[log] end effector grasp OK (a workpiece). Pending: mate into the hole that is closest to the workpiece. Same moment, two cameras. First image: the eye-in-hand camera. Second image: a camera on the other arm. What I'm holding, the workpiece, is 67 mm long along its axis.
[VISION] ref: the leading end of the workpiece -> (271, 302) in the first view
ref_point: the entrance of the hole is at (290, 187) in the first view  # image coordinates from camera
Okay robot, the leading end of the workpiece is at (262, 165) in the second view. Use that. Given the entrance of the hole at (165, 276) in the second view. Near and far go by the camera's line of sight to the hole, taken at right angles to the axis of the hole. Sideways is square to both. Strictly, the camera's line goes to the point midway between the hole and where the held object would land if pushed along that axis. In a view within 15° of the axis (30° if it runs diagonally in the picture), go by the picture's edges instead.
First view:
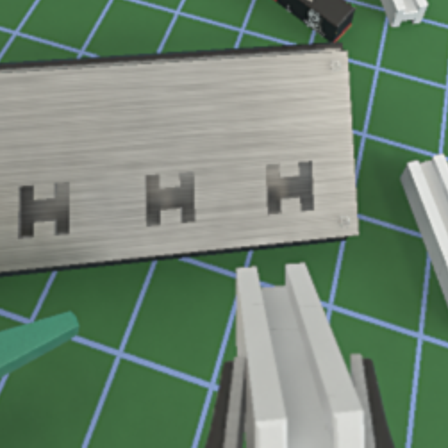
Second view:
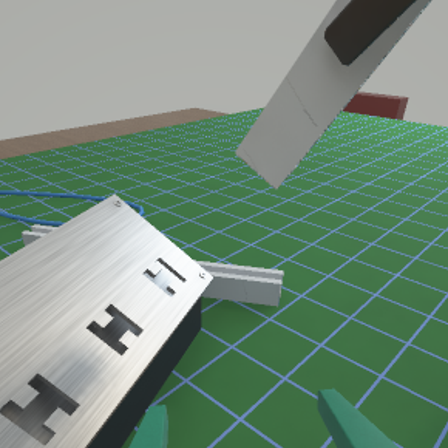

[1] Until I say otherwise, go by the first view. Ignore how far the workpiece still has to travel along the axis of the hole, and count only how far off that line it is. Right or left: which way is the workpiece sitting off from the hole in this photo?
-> left
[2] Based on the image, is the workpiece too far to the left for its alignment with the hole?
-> Yes
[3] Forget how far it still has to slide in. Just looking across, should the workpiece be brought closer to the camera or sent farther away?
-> closer
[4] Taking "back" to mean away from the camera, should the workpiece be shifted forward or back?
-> forward
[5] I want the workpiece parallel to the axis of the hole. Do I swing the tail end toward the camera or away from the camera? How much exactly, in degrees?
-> Away, 1°
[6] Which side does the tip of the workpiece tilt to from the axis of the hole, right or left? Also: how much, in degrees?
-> Left, 1°
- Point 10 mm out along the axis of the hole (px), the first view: (293, 195)
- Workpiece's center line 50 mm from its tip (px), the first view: (297, 416)
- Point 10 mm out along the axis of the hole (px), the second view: (174, 264)
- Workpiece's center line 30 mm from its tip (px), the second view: (322, 85)
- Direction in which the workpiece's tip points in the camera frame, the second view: [-0.52, 0.54, 0.66]
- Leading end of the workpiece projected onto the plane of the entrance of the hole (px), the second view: (159, 298)
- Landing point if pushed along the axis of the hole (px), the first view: (252, 205)
